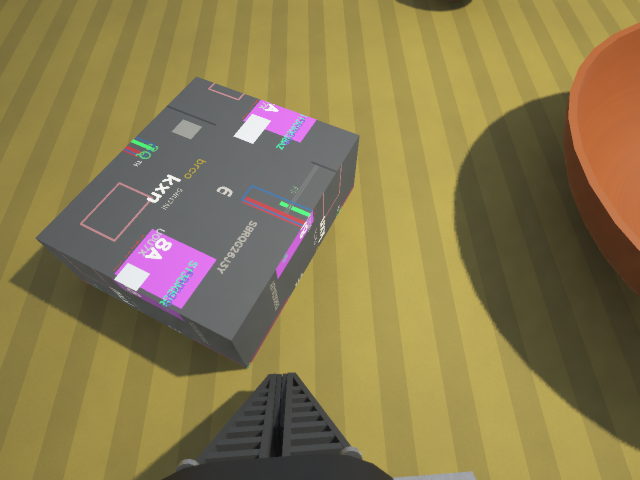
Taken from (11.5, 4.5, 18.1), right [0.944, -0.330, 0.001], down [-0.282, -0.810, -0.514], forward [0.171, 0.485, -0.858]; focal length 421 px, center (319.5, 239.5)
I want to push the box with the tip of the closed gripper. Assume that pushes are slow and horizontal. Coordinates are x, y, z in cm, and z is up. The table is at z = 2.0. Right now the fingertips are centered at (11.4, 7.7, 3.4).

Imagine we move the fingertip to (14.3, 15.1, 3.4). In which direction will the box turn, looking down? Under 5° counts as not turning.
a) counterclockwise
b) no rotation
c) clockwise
a
